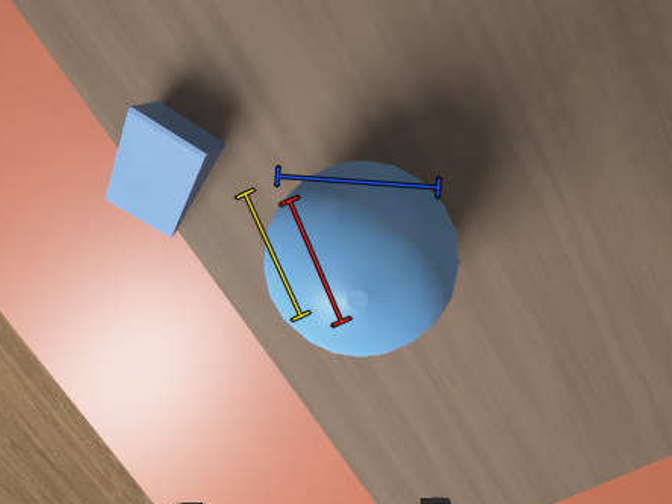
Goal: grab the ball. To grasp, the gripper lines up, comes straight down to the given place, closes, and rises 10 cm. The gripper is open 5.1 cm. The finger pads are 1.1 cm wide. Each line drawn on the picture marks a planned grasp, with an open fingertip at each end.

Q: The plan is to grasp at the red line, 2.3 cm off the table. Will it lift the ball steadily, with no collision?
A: No
